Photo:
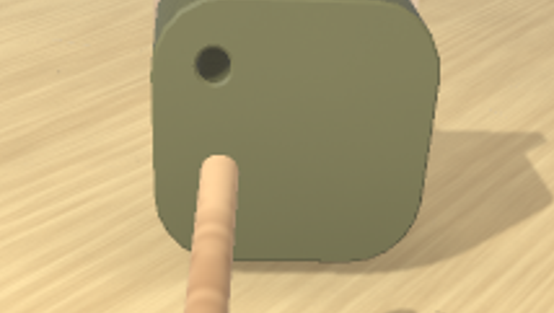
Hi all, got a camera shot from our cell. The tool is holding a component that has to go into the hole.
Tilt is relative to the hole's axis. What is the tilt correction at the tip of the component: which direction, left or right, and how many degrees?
Left, 5°
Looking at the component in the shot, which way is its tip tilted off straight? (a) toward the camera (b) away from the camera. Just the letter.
a
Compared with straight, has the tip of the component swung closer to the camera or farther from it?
closer
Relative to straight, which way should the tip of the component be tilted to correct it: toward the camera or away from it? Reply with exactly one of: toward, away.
away
